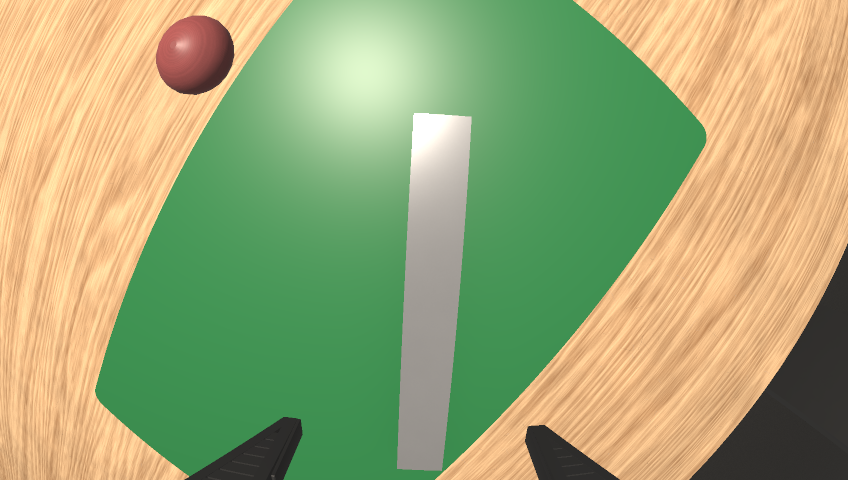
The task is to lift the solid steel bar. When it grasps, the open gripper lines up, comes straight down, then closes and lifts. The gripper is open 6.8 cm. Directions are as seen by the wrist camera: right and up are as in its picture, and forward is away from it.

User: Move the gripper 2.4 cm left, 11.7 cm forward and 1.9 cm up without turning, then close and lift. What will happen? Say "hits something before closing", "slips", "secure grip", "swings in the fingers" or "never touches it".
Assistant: hits something before closing
